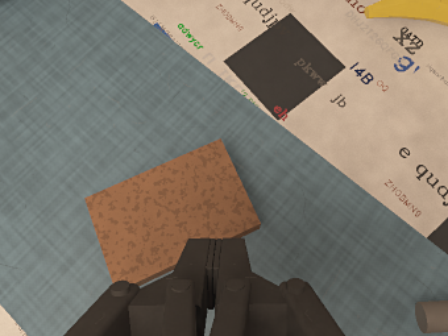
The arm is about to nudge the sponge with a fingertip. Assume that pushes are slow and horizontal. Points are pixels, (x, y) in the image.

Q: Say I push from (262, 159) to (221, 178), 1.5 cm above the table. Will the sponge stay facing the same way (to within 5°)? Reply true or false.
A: true
